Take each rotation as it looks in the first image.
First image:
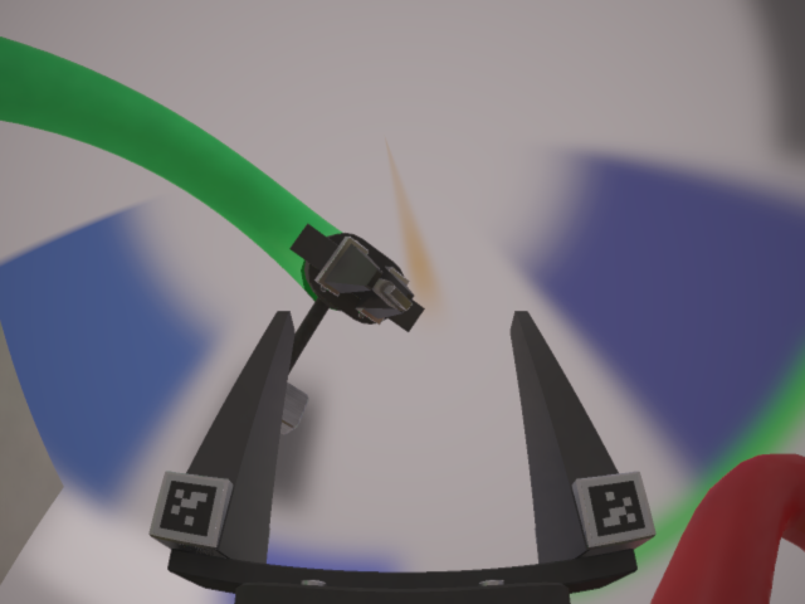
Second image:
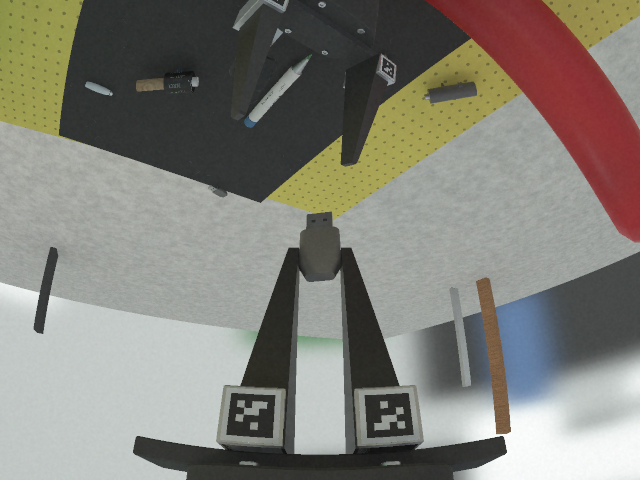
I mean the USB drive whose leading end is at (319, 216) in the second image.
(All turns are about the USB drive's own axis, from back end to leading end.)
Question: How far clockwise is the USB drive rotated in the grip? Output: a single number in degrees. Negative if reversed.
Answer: 8
